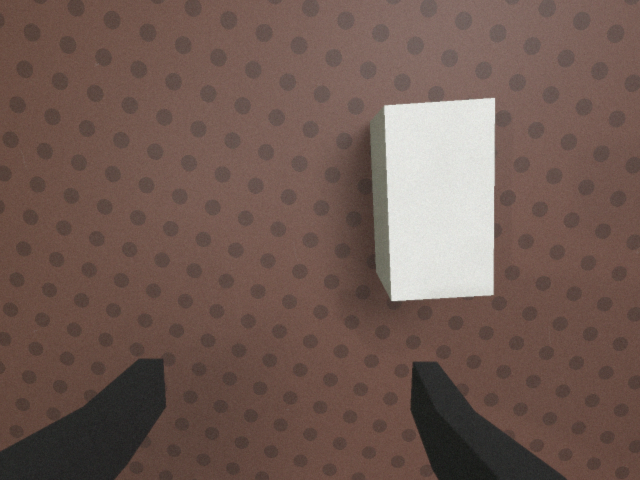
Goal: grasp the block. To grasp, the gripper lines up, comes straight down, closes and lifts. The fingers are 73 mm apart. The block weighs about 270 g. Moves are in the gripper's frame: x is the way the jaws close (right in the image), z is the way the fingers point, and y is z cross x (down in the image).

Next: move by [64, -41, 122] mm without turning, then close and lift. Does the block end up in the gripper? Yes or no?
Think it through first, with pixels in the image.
Open fingertips: [353, 210] and [480, 211]
Their height above the table: 27 mm
Way in: clear.
The fingers overlap it by 34 mm from their tips.
Width at the pads: 51 mm
Once gripped, the pads press on it head-on.
Weight: about 270 g
Center of mass: [425, 199], 7 mm horizontally from the middle of where it's gripped
The pads can hold that.
Answer: Yes
